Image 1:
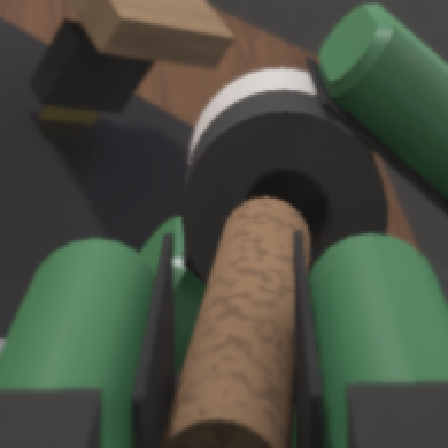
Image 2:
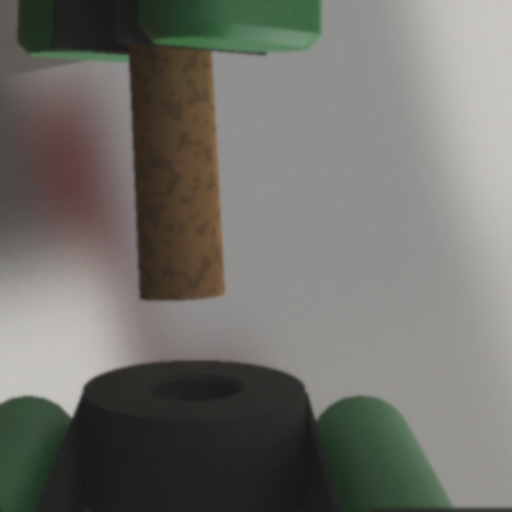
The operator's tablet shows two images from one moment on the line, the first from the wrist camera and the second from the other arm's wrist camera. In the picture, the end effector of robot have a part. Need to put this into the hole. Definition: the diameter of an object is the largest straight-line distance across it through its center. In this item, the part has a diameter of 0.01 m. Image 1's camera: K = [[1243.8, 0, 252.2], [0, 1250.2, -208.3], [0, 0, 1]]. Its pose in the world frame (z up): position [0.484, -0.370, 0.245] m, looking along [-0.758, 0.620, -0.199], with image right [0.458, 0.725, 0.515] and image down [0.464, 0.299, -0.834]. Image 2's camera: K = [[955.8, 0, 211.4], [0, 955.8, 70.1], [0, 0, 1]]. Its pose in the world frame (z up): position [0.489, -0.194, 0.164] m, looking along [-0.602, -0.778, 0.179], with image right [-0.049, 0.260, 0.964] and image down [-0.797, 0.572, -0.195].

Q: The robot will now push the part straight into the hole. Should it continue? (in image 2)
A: Not yet. Tilt the part's tail end 3° right and 4° towards the camera, pivoting on its tip. Shift the part 1.4 mm right and 2.1 mm towards the camera. Then push it straight in.
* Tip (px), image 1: [266, 242]
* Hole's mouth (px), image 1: [285, 215]
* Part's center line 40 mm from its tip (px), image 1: [232, 417]
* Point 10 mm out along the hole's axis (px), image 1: [287, 245]
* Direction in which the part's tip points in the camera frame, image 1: [0.08, 0.00, 1.00]
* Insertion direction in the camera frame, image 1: [0.00, 0.01, 1.00]
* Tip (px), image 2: [182, 295]
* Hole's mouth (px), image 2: [194, 386]
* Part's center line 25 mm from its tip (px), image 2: [171, 81]
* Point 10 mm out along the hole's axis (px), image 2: [194, 296]
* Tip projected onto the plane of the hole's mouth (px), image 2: [182, 381]
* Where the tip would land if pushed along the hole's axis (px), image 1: [264, 213]
